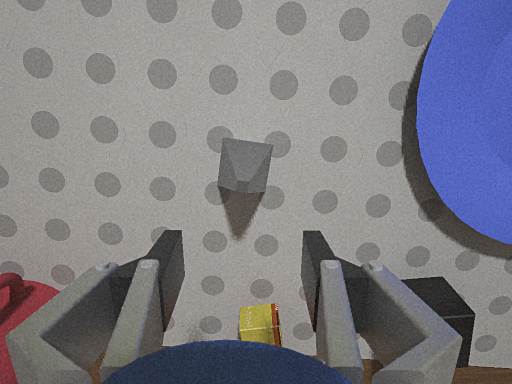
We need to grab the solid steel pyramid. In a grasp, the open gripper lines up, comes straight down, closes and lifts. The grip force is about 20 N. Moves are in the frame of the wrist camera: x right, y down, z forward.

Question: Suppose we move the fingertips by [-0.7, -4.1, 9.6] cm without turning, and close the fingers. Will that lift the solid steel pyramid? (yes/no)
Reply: yes

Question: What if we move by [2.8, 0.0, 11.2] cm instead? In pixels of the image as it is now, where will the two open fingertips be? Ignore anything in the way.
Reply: [251, 227] and [319, 227]

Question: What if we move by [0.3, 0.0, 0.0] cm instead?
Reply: [190, 253] and [308, 254]
